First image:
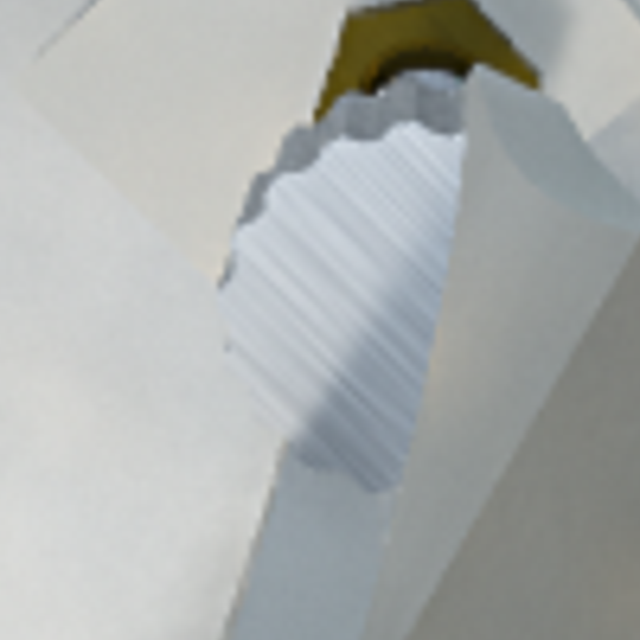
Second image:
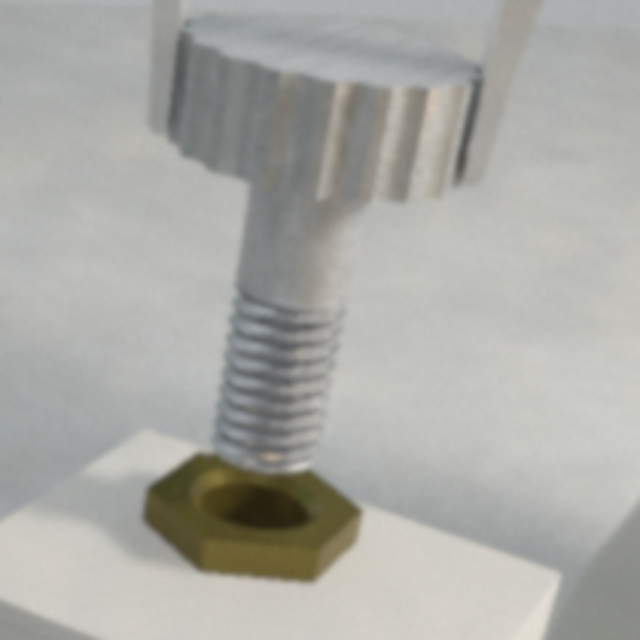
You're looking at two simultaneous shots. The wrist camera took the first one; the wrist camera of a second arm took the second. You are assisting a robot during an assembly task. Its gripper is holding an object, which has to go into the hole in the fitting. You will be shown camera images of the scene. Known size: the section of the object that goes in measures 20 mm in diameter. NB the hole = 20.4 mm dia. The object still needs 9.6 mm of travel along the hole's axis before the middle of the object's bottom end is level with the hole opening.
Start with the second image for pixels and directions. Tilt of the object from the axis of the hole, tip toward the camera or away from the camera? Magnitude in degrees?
0°
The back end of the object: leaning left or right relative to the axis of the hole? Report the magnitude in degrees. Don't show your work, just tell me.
0°
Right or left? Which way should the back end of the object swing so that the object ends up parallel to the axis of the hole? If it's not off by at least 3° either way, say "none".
none
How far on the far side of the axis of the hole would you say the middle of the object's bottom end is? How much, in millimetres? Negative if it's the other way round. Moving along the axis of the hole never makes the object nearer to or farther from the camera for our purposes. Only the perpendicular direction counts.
0.0
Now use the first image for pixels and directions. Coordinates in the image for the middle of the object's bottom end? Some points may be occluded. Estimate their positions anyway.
(425, 124)
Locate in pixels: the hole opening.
(425, 106)
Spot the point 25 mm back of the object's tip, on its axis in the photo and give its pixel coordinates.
(424, 179)
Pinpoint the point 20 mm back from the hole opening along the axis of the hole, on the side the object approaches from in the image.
(425, 146)
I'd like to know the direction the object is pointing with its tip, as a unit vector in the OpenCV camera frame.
[-0.01, -0.28, 0.96]
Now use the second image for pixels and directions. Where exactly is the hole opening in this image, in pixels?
(255, 498)
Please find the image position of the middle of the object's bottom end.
(263, 451)
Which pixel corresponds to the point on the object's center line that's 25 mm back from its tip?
(286, 319)
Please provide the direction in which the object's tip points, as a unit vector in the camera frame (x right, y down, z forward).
[-0.13, 0.83, 0.54]
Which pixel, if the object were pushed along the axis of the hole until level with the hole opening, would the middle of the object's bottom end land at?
(255, 498)
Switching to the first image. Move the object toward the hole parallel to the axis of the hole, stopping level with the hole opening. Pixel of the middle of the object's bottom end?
(425, 106)
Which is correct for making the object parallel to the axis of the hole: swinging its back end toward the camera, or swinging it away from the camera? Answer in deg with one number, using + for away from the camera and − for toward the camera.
0
